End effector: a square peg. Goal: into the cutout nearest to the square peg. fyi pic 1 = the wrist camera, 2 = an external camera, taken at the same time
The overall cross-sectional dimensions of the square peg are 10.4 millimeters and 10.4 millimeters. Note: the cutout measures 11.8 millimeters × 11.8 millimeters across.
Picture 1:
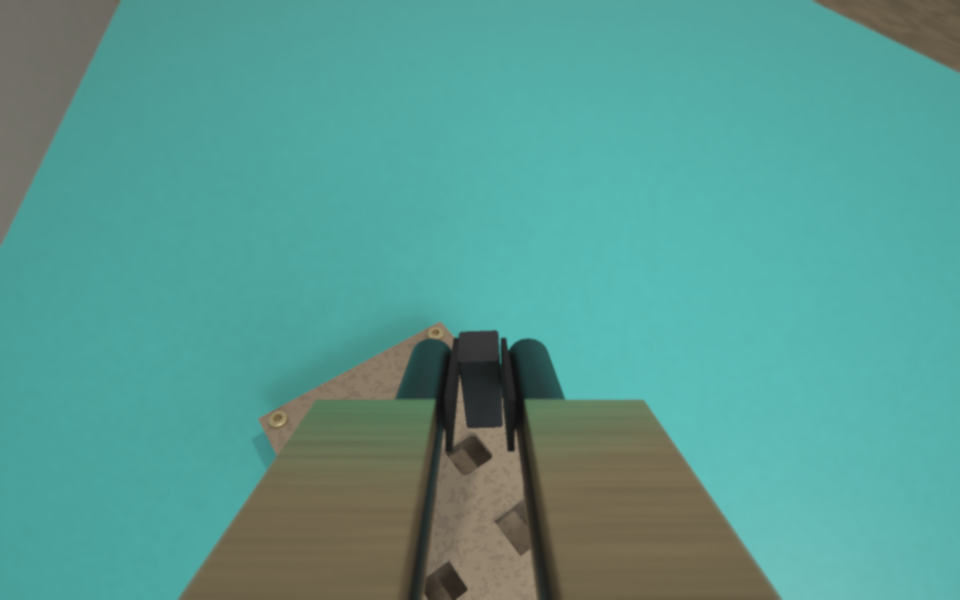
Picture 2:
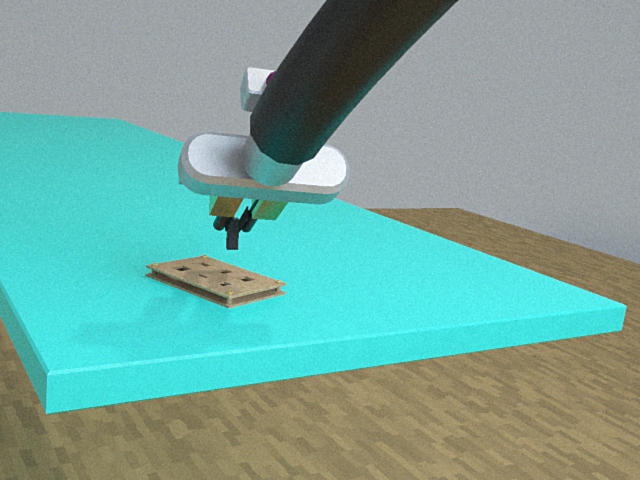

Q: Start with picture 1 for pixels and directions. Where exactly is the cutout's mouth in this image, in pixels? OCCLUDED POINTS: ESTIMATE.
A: (468, 453)

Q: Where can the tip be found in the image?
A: (484, 412)

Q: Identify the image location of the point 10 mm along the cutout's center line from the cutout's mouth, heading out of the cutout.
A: (467, 436)

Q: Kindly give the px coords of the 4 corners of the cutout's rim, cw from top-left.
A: (442, 449), (472, 430), (494, 456), (463, 477)

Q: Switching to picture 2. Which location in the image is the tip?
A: (232, 248)

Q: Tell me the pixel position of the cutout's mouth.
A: (224, 271)

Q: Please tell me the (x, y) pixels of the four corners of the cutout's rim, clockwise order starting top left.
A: (215, 270), (224, 269), (233, 272), (224, 273)

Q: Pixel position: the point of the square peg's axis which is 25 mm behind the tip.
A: (233, 222)

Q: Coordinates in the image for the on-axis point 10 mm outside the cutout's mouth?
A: (225, 261)

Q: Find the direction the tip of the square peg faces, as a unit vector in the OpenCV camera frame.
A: [-0.06, 0.98, 0.19]

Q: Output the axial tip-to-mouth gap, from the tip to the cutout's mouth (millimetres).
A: 22.0 mm

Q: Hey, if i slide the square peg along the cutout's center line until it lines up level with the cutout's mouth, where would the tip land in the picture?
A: (230, 271)

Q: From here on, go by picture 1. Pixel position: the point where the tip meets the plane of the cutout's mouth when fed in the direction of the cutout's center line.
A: (485, 451)

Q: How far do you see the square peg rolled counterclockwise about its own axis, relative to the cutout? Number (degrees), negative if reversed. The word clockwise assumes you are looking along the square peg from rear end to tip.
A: -36

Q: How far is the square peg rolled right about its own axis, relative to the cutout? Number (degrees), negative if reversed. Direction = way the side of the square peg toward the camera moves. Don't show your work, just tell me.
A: -36

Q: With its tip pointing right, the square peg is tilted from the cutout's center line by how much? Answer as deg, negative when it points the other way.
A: 2

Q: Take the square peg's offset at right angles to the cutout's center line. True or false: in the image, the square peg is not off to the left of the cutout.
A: True

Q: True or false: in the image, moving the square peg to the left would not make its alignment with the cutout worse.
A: True

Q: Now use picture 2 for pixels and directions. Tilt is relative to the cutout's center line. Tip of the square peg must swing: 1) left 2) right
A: 1
